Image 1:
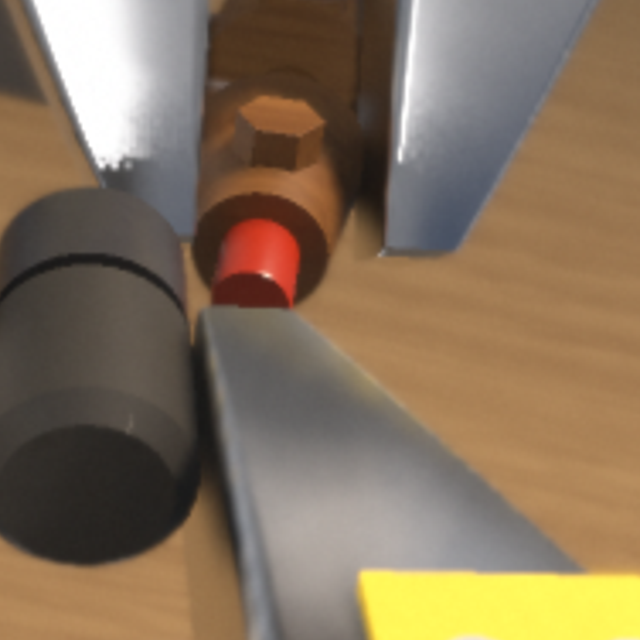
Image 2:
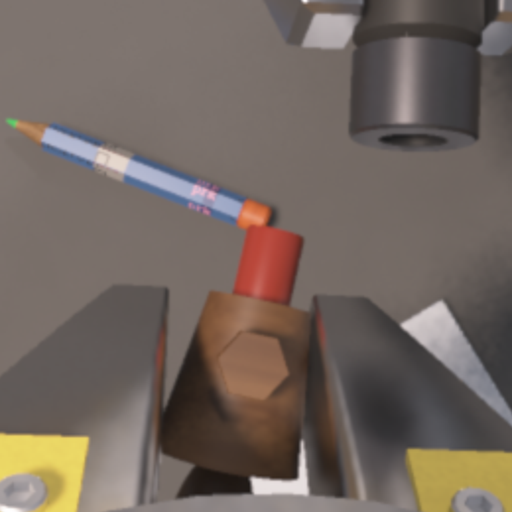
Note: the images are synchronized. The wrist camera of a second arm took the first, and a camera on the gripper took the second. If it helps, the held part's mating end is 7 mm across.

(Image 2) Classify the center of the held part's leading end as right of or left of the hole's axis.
Left
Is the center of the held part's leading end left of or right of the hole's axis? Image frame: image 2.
Left
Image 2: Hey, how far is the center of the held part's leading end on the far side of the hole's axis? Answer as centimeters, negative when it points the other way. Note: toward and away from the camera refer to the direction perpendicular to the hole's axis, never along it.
0.69
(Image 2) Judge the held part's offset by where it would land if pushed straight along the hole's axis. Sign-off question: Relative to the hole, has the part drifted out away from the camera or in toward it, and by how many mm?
Out away from the camera, 6.9 mm
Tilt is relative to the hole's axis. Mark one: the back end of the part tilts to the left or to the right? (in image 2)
left
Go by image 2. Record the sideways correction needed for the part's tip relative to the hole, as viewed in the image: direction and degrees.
Left, 10°
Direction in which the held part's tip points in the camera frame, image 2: [0.22, -0.97, 0.08]
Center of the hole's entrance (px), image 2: (413, 140)
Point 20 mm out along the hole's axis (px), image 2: (406, 320)
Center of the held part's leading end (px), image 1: (249, 305)
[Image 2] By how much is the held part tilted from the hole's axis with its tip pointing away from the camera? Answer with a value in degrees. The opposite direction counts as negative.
1
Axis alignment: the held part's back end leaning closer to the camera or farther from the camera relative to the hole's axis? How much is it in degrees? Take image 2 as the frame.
Closer, 1 deg
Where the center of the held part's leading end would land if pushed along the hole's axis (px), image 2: (280, 146)
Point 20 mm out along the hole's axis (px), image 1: (91, 141)
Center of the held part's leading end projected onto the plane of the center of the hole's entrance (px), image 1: (259, 377)
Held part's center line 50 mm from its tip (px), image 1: (295, 60)
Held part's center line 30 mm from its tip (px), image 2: (220, 482)
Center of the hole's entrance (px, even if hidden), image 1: (89, 267)
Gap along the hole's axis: 1.02 cm
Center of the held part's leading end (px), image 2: (276, 231)
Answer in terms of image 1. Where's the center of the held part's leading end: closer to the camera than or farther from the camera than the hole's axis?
Farther
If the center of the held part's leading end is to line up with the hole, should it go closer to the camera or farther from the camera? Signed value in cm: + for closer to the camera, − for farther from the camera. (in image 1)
1.11
